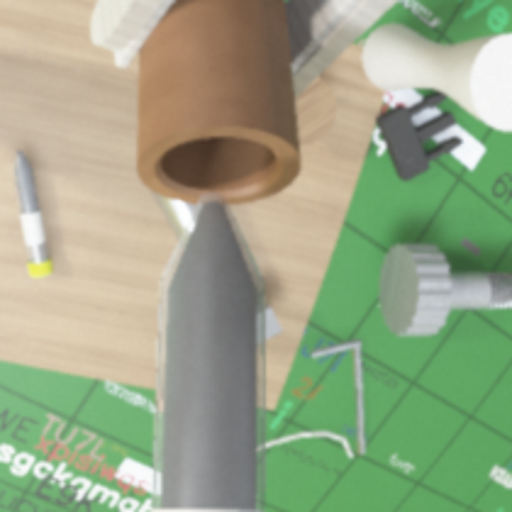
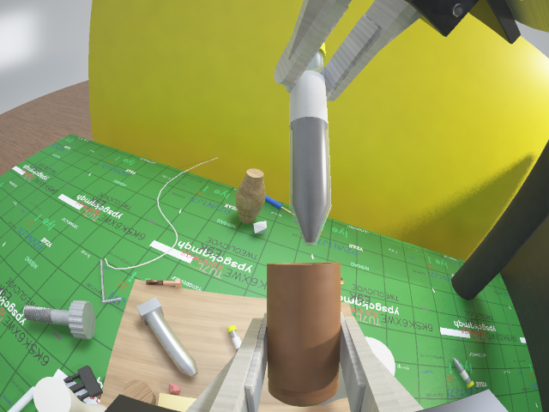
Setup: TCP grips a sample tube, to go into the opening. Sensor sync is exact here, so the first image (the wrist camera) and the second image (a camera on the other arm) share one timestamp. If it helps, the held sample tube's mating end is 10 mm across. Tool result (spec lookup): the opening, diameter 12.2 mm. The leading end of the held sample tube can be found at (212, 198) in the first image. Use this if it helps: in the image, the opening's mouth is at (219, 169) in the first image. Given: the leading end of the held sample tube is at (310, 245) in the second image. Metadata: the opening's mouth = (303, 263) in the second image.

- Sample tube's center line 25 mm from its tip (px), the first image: (209, 452)
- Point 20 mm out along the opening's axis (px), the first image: (223, 358)
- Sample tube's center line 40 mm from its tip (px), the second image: (307, 96)
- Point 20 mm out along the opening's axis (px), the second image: (302, 180)
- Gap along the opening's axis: 4 mm
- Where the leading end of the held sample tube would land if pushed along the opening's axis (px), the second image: (310, 263)
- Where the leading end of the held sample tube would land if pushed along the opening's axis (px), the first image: (211, 162)

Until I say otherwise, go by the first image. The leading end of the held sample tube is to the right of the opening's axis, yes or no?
No

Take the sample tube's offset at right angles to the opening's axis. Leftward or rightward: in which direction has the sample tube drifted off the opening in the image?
Leftward

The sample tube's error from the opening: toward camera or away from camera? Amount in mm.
Toward camera, 2 mm.

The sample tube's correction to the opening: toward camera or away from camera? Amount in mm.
Away from camera, 2 mm.

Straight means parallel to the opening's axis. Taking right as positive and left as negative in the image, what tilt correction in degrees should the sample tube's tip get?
-2°

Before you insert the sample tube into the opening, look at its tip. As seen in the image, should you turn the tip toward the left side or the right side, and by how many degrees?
The left side, 2 degrees

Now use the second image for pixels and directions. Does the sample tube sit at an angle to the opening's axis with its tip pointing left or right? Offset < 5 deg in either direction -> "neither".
neither
